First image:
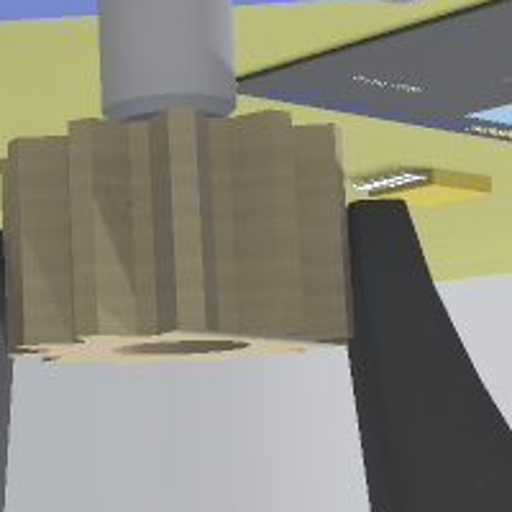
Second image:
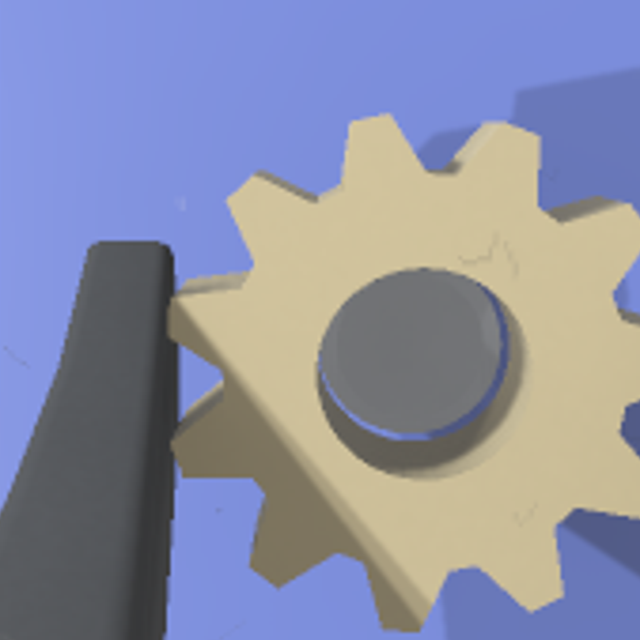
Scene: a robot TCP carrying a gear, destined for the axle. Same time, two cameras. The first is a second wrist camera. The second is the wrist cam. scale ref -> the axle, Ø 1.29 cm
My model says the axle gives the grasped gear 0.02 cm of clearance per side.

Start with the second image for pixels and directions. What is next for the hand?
It's lined up and straight, so push it straight on.
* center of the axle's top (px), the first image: (169, 123)
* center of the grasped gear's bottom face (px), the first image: (169, 148)
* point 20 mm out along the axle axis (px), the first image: (179, 330)
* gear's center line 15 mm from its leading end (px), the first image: (177, 303)
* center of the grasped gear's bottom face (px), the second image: (413, 346)
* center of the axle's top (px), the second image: (409, 345)
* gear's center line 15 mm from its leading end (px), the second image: (421, 367)
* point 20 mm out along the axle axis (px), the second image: (421, 372)
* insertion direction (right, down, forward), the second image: [0.09, -0.08, 0.99]
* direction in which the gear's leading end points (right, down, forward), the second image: [0.09, -0.08, 0.99]
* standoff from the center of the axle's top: 2.5 mm
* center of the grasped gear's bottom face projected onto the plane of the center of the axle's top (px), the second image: (411, 343)
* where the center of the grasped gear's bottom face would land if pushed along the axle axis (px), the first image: (168, 123)
